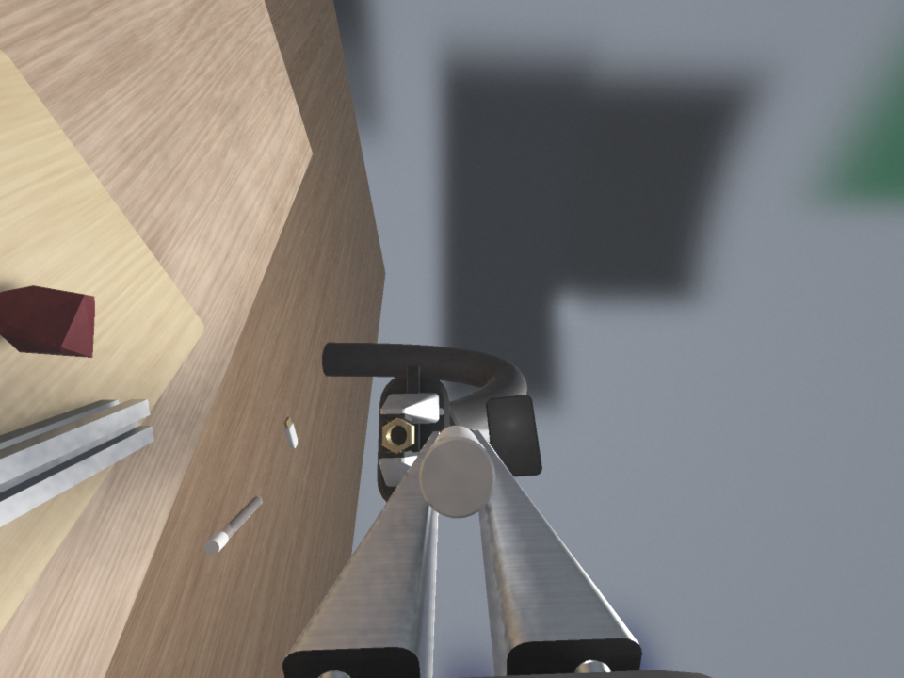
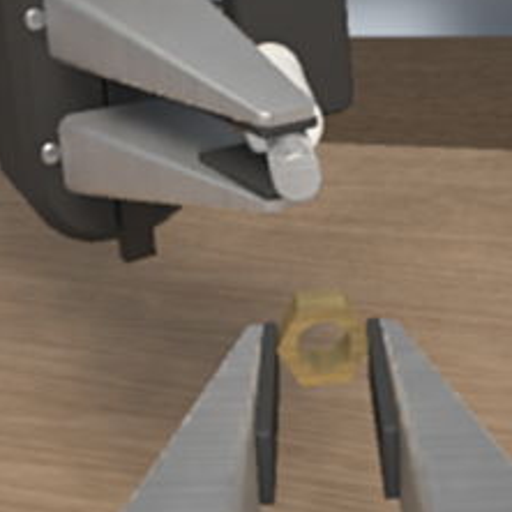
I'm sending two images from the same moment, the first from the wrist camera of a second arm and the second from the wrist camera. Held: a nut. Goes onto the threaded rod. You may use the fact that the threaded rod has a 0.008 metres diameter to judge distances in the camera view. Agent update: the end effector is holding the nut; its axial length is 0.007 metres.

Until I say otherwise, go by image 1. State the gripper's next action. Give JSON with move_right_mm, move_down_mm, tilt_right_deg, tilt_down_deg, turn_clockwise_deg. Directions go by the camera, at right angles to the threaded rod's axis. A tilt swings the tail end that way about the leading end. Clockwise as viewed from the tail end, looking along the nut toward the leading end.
{"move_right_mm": 25.5, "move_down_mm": 1.6, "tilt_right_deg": -1, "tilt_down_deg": -2, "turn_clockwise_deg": 0}
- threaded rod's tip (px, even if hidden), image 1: (456, 439)
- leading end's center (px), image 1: (396, 435)
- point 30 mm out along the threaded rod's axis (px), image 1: (455, 434)
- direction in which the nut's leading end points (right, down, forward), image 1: [-0.02, -0.24, -0.97]
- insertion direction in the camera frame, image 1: [0.00, -0.21, -0.98]
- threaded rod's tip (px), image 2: (297, 178)
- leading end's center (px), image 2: (320, 325)
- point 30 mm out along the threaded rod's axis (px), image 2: (320, 262)
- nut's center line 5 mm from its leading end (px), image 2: (323, 341)
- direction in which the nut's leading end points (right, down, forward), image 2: [-0.06, -0.20, 0.98]
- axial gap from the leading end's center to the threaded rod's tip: 0.7 mm
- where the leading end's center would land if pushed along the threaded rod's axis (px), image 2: (319, 323)
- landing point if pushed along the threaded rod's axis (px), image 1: (396, 435)
